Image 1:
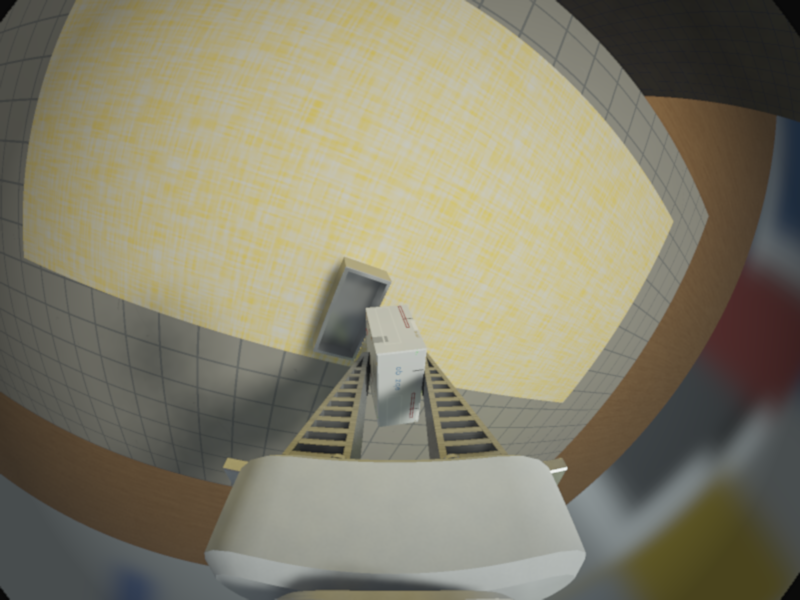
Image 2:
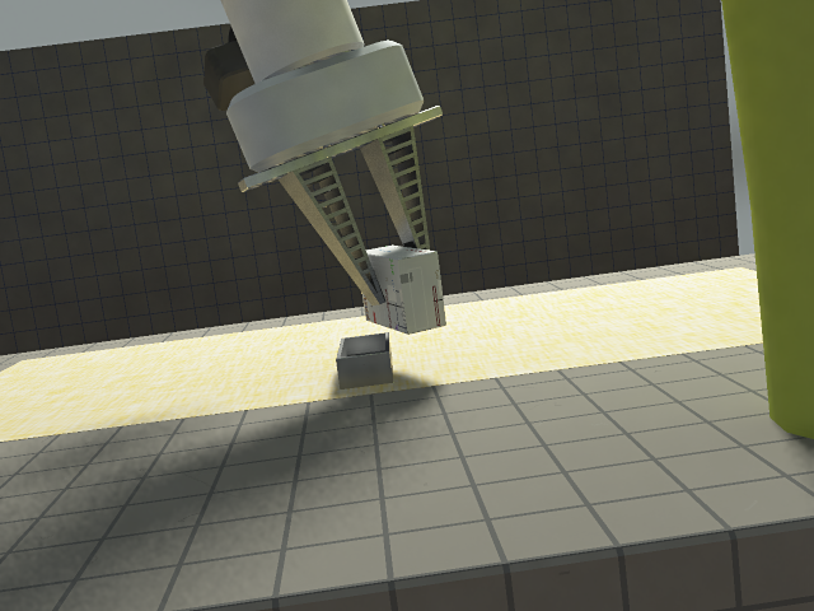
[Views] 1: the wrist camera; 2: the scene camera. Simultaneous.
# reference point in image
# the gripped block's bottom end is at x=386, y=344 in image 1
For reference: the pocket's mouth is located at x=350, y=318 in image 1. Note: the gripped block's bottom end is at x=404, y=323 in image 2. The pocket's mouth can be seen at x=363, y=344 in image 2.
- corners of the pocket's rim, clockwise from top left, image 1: x=348, y=271, x=387, y=284, x=352, y=358, x=317, y=349
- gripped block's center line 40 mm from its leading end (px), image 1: x=399, y=390
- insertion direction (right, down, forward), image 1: [-0.22, -0.47, 0.85]
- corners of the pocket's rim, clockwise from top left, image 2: x=344, y=338, x=385, y=333, x=385, y=351, x=340, y=357
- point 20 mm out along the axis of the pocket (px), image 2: x=359, y=310
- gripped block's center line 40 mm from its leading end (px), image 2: x=395, y=254
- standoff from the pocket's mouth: 10.2 mm
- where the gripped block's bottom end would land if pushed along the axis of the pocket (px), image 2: x=406, y=340
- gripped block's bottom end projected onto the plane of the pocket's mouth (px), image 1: x=383, y=335
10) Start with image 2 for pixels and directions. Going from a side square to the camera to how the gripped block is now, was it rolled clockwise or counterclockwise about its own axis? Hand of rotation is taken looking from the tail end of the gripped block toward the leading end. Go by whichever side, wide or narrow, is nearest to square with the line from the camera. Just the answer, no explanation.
counterclockwise
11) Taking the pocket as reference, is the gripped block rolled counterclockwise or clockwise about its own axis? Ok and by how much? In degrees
counterclockwise, 24.4°
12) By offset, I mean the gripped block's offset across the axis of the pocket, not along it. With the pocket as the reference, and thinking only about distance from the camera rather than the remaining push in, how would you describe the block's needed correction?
Further from the camera
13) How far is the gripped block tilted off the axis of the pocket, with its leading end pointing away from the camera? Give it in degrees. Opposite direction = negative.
2.5
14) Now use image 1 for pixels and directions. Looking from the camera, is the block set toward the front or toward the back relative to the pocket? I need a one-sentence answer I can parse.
It is set toward the back.
